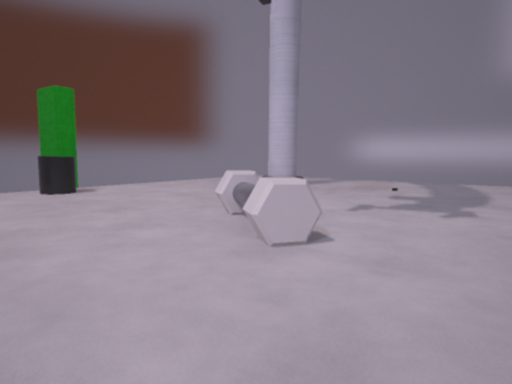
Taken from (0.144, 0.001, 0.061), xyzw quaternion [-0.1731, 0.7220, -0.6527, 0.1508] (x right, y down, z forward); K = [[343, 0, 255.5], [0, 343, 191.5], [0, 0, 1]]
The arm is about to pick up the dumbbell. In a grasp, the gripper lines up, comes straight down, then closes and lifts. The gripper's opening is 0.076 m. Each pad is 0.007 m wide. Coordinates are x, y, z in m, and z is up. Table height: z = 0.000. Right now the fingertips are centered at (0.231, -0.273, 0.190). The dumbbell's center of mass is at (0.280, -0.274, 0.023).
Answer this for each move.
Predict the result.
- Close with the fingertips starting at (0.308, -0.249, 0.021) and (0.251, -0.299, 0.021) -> It's held firmly, and lifts cleanly.
